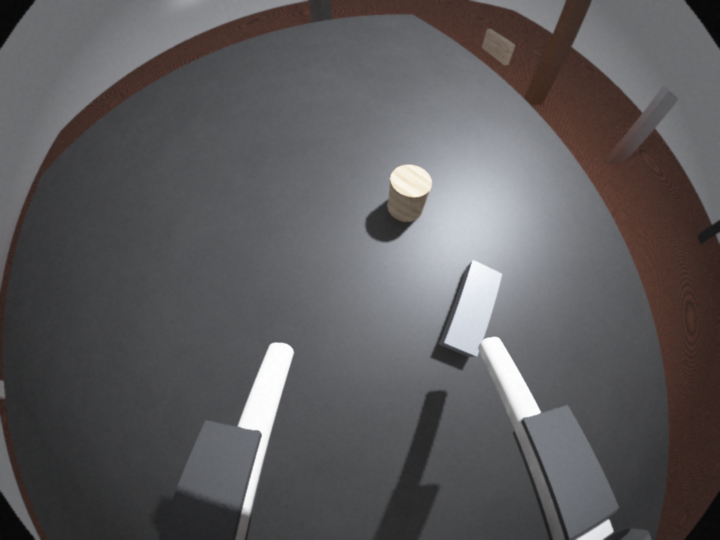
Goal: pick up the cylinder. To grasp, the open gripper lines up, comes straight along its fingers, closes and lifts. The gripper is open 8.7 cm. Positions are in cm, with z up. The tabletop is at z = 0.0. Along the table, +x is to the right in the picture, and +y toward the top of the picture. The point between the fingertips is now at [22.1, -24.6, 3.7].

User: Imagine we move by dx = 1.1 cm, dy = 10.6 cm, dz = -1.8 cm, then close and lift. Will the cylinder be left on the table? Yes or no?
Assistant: No

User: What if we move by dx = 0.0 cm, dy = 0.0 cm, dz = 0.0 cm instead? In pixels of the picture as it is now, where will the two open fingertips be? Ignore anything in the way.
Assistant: [292, 350] and [476, 345]

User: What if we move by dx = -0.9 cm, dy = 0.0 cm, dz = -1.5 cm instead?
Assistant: [284, 350] and [450, 348]

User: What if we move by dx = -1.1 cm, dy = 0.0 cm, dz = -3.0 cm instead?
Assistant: [289, 351] and [439, 349]

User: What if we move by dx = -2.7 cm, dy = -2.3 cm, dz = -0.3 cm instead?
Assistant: [242, 391] and [423, 396]

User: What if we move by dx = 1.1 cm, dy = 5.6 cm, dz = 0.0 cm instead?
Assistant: [321, 238] and [482, 238]

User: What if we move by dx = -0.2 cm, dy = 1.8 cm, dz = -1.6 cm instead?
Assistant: [298, 318] and [459, 315]

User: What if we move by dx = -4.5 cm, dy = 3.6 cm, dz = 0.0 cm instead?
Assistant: [220, 275] and [383, 274]
